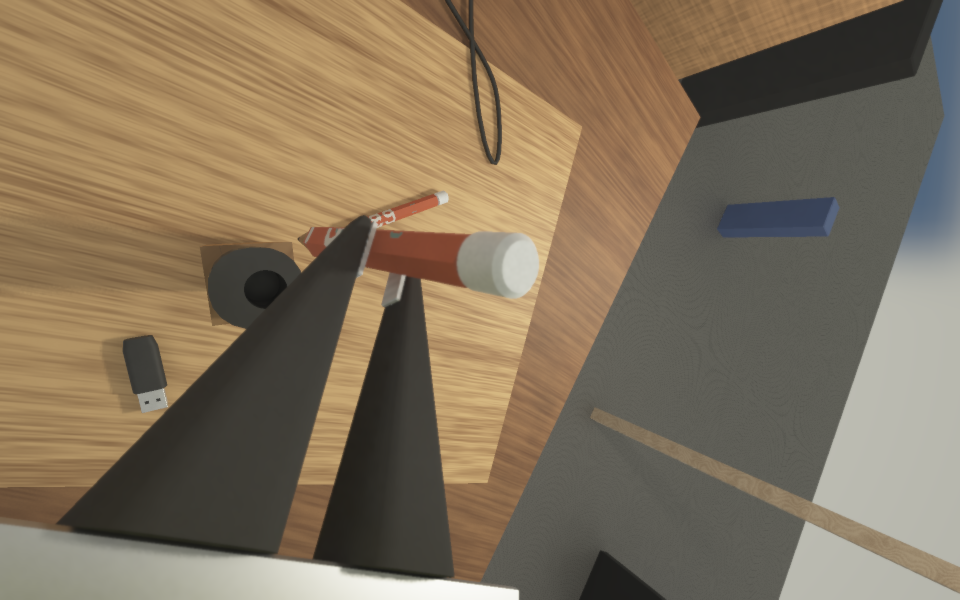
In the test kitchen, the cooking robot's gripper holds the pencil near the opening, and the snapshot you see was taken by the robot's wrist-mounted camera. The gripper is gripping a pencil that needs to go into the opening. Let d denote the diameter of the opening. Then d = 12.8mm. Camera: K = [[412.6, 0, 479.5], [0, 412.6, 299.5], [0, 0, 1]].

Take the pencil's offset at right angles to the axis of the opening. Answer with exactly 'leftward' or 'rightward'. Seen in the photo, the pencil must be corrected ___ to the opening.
leftward
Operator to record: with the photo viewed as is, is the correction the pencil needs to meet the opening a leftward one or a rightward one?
Leftward
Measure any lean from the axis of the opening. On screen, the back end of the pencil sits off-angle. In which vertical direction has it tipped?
Down
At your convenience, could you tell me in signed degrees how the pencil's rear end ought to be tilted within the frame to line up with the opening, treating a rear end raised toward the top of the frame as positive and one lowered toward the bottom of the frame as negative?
+3°
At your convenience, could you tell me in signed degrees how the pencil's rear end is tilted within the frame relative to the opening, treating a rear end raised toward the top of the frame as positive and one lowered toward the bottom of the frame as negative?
-3°
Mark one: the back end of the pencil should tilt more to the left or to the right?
left
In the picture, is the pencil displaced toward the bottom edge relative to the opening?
No
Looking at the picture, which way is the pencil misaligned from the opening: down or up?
Up
